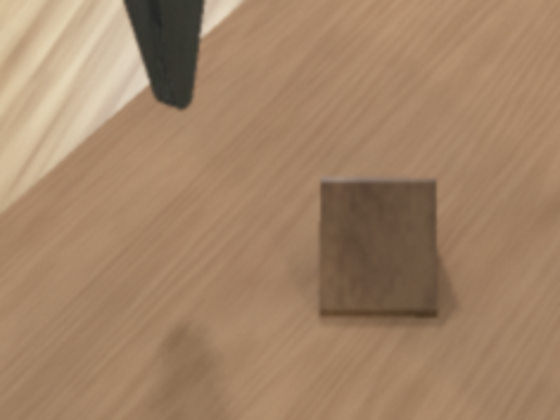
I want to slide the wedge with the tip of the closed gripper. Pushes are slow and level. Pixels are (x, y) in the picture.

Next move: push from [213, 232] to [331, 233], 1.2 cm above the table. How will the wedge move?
It slides along with almost no turn.
